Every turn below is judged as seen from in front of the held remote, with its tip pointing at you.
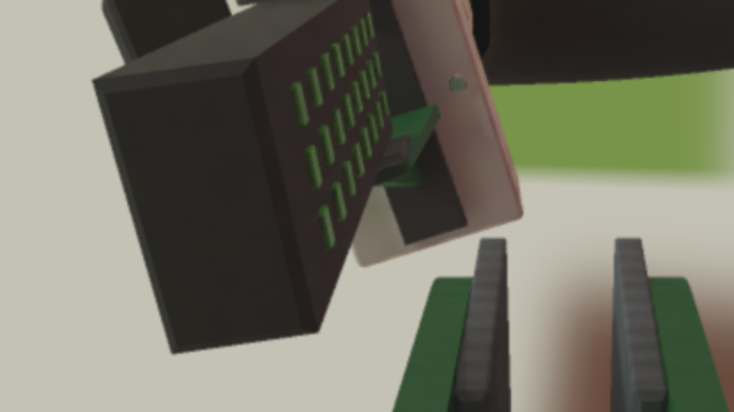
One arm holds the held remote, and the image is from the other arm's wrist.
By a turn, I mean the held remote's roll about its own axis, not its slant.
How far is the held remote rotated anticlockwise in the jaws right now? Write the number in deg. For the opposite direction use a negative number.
-9

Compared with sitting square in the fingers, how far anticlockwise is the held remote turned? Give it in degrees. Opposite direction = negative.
-9
